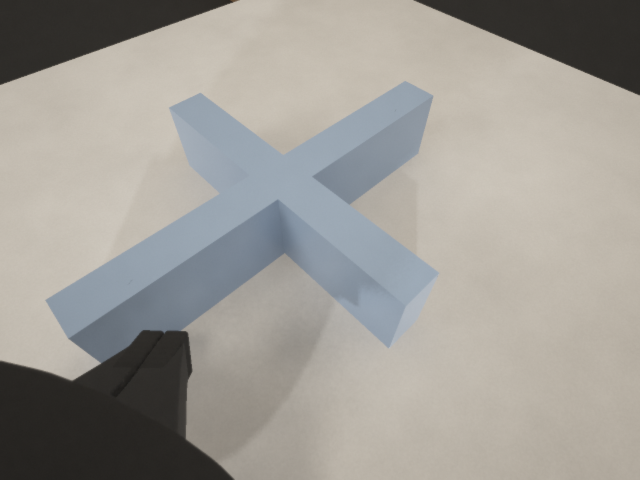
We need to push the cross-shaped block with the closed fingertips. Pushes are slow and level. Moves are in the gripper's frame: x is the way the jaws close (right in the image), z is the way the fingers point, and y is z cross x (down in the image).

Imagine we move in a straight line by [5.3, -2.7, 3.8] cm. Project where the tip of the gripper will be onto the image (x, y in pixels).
[361, 217]

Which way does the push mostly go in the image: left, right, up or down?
right

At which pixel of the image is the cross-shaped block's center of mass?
[284, 206]

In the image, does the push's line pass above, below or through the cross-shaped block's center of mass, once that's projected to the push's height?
Below it

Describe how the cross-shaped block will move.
It slides, and turns counterclockwise by about 20° (seen from above).
